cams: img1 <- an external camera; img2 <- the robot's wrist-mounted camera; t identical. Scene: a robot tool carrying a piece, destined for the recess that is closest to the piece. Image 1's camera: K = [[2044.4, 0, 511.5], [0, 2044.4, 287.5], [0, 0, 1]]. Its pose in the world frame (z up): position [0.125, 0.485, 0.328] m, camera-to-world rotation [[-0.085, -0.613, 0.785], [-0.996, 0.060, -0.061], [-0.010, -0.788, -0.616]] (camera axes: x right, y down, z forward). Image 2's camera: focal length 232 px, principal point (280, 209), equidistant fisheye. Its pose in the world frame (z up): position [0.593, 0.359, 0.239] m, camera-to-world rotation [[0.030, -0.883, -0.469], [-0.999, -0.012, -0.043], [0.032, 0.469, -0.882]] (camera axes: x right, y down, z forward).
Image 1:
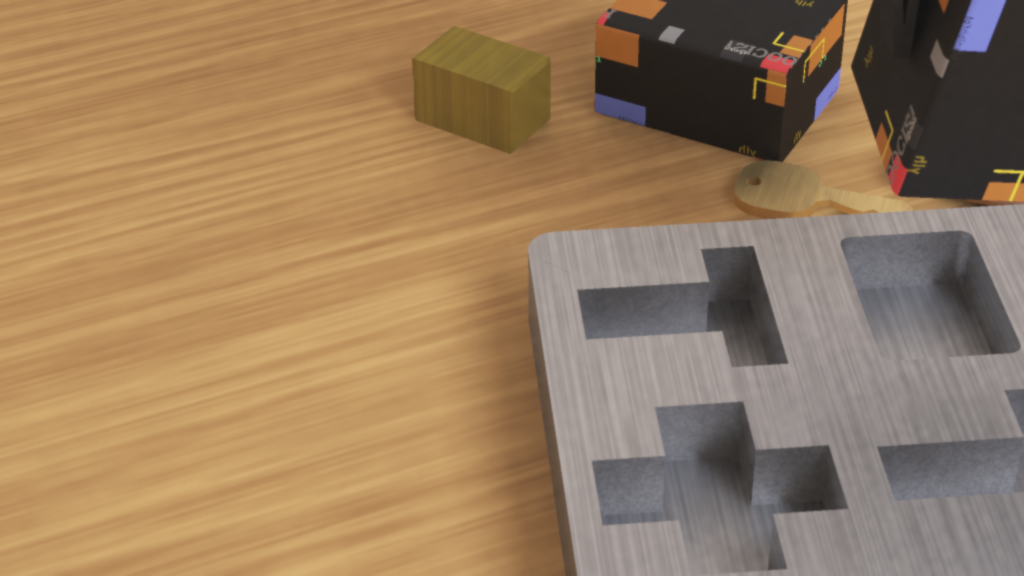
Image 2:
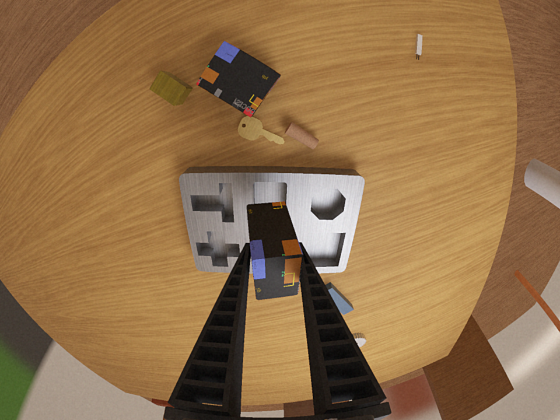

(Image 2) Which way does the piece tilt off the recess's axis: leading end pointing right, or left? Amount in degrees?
Left, 8°
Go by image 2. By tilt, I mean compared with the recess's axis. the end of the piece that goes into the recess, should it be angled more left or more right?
right
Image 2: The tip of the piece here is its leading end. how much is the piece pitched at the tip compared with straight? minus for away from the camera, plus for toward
+8°
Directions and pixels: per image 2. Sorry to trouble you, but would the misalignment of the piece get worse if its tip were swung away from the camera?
No
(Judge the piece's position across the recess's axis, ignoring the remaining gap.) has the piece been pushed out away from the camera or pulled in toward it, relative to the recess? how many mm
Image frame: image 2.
pulled in toward the camera, 2.5 mm
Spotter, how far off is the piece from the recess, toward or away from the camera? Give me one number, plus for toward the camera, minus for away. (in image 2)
+2.5 mm
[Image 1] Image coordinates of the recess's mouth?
(927, 293)
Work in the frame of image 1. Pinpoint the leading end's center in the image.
(936, 130)
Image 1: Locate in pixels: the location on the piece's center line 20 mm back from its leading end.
(963, 60)
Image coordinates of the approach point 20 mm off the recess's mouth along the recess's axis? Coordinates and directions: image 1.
(937, 223)
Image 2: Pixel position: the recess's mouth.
(270, 204)
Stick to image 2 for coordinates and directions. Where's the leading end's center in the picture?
(266, 225)
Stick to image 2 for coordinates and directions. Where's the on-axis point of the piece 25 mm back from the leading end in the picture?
(270, 246)
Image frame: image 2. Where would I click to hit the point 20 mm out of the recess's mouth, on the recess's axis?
(269, 213)
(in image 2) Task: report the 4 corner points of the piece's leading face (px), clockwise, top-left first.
(246, 204), (285, 201), (284, 242), (249, 246)
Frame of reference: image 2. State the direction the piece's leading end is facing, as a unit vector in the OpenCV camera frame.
[-0.17, -0.58, 0.79]
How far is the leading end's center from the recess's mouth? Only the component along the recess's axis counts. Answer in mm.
43.9 mm
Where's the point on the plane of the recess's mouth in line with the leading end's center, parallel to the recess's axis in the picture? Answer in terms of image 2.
(267, 201)
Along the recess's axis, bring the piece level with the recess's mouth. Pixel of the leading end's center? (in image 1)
(914, 286)
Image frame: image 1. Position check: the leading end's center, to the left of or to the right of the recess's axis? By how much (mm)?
Left, 3.1 mm
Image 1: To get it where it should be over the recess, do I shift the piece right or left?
right
